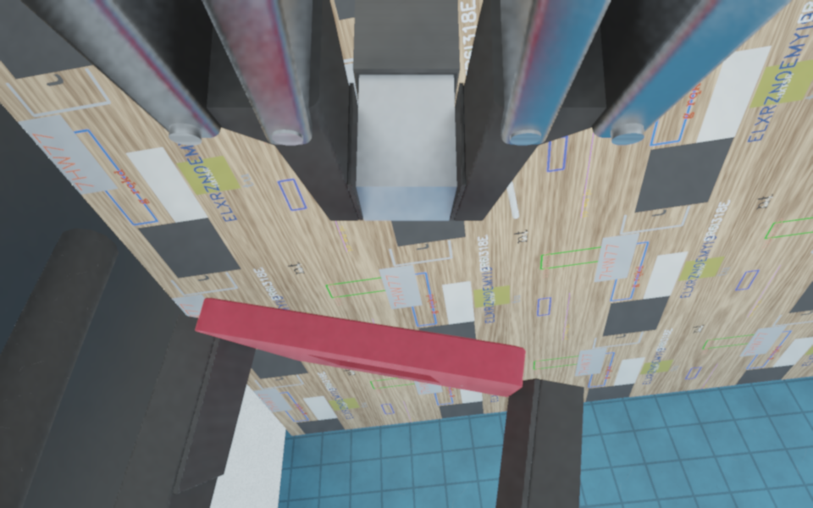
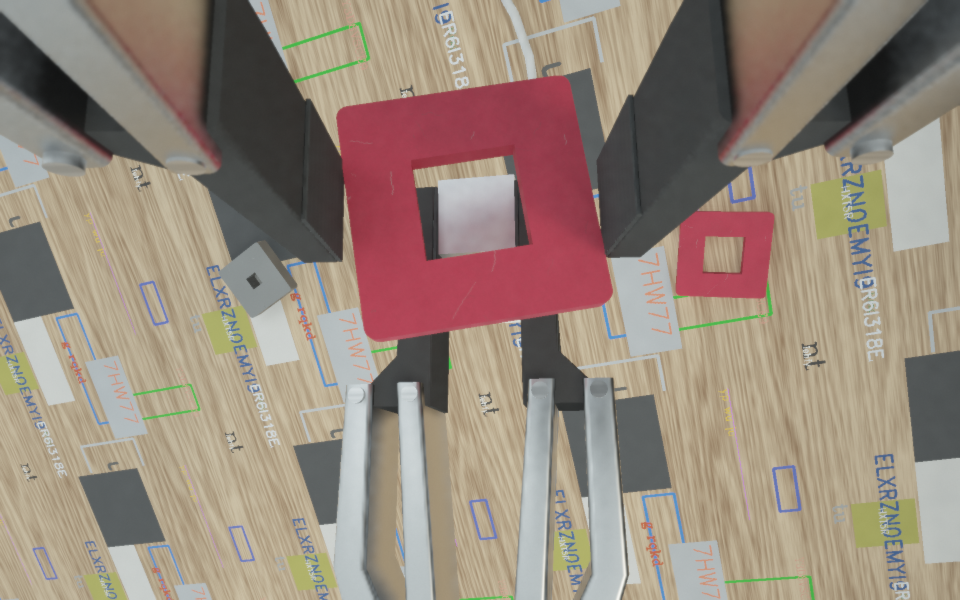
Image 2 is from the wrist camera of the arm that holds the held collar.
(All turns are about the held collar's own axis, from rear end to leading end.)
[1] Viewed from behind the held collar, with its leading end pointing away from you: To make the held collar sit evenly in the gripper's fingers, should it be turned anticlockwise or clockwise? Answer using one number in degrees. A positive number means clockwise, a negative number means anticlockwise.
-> 8

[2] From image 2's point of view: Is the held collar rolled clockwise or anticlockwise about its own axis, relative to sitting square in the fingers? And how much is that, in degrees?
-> 8° anticlockwise

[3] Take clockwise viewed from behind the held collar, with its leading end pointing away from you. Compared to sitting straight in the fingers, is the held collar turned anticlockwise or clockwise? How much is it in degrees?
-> 8° anticlockwise
